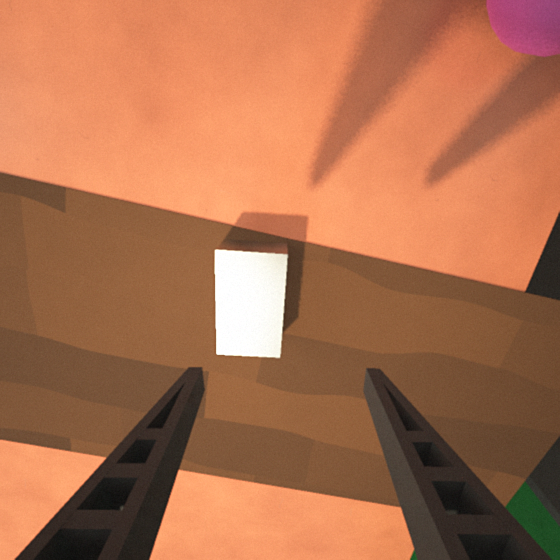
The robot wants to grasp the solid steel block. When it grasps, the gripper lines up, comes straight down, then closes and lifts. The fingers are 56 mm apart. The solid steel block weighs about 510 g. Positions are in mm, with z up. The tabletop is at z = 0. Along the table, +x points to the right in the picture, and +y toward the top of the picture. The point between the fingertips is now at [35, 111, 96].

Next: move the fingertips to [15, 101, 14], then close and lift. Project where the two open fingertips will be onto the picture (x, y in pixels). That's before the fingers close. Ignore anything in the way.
[206, 302] and [297, 302]

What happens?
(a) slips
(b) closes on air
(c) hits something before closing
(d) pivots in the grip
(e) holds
e
